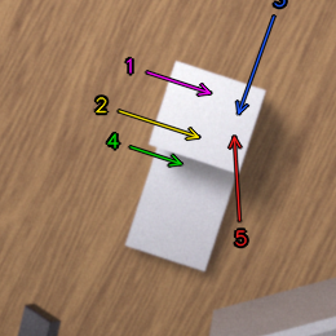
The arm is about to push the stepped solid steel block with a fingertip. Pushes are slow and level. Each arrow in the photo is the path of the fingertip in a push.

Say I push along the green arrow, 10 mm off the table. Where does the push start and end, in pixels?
From (130, 147) to (180, 163)

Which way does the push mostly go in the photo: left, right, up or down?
right

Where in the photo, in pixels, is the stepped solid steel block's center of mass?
(202, 140)

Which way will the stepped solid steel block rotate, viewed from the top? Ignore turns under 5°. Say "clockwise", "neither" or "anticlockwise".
anticlockwise
